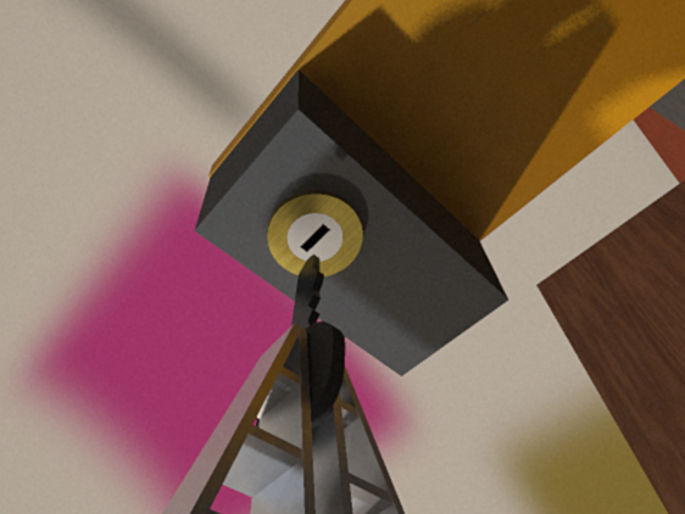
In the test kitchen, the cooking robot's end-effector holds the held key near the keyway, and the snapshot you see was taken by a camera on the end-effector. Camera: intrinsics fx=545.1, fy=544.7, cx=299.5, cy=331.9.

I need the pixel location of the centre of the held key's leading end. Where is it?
(313, 259)
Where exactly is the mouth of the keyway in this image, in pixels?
(315, 238)
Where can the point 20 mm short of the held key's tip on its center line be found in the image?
(307, 315)
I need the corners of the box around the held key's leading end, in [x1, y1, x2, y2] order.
[306, 253, 320, 264]
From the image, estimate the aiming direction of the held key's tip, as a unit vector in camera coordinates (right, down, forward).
[0.09, -0.74, 0.67]
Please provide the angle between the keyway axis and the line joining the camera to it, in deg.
30 degrees
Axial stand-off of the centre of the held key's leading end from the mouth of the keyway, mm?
9 mm
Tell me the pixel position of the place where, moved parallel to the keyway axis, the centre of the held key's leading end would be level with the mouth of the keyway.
(312, 240)
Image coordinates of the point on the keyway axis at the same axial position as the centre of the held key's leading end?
(315, 257)
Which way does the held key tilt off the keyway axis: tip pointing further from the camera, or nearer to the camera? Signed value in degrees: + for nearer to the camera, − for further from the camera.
8
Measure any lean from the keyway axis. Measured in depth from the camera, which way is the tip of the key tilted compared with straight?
Toward the camera
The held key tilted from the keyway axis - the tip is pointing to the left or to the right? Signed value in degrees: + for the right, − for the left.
6
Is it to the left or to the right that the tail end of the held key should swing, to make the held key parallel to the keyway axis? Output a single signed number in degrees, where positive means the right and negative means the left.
6
